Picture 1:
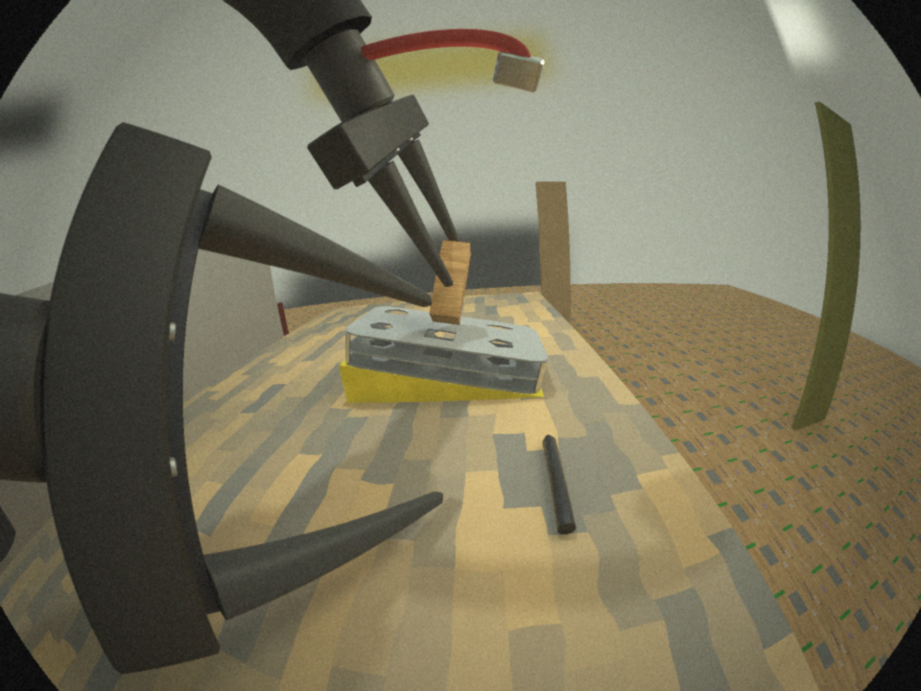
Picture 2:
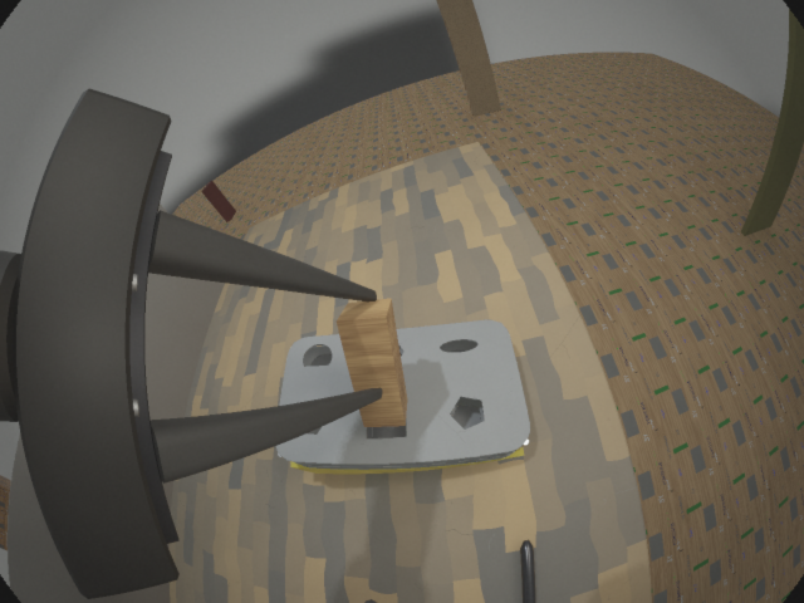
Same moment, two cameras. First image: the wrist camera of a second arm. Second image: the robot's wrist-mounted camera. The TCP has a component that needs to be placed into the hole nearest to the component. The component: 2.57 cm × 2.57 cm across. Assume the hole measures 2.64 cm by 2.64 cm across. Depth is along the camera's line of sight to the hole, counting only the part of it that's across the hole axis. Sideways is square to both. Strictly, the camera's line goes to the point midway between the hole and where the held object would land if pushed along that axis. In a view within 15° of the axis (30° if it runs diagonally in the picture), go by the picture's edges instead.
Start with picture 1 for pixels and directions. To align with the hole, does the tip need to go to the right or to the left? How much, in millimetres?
2.8 mm left
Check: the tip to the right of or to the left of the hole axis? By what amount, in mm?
2.8 mm right
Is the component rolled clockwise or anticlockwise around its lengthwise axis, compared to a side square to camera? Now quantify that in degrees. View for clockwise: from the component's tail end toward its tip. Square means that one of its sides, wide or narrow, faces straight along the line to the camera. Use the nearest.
7° clockwise
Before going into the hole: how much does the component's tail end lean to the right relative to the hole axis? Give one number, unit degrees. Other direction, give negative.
3
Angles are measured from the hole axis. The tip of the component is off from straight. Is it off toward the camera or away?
toward
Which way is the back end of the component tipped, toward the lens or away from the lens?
Away from the lens
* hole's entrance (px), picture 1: [440, 334]
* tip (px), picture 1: [445, 319]
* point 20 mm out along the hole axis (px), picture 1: [442, 313]
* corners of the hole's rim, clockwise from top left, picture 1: [428, 328], [456, 332], [453, 341], [423, 336]
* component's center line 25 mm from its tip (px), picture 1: [449, 293]
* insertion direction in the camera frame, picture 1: [-0.13, 0.92, 0.36]
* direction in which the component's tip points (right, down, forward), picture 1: [-0.14, 0.97, -0.17]
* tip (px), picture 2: [386, 412]
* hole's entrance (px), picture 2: [386, 419]
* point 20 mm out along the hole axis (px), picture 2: [380, 410]
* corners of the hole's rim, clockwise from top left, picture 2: [367, 402], [404, 400], [406, 436], [367, 438]
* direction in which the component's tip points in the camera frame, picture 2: [0.13, 0.93, 0.35]
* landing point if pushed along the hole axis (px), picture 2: [390, 418]
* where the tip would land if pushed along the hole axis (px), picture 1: [443, 334]
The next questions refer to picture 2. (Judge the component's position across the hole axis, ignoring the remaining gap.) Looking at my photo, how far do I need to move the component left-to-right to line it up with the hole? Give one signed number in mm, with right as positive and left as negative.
-2.5 mm
